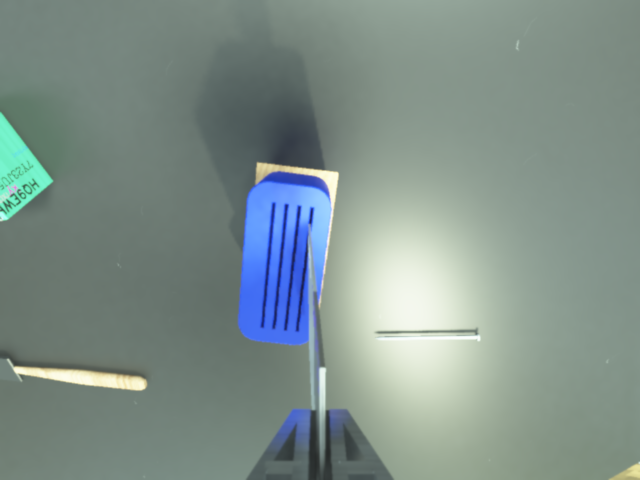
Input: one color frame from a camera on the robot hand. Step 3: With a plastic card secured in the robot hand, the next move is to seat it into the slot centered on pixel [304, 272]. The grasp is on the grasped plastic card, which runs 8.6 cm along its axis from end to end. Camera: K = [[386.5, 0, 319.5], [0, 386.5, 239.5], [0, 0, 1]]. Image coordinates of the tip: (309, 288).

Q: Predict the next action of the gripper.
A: Swing the plastic card's back end 3.2° left and 2.1° to the near side, pivoting on its tip. Roll it 7.2° clockwise, as seen from its back end. Shift the plastic card 2.7 mm left and 4.7 mm to the near side. Then guide it straight in.

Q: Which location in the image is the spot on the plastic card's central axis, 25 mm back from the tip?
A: (311, 321)

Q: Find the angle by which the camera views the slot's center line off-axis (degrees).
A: 21.2

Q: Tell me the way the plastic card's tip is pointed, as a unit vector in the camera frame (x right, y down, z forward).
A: [-0.05, -0.32, 0.95]

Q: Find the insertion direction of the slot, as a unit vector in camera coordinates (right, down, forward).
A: [0.00, -0.28, 0.96]

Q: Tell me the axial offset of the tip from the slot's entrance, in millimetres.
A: 5.3

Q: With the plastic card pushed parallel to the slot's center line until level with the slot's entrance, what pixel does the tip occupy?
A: (310, 283)

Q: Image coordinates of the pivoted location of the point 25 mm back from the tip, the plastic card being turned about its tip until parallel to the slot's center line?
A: (307, 318)
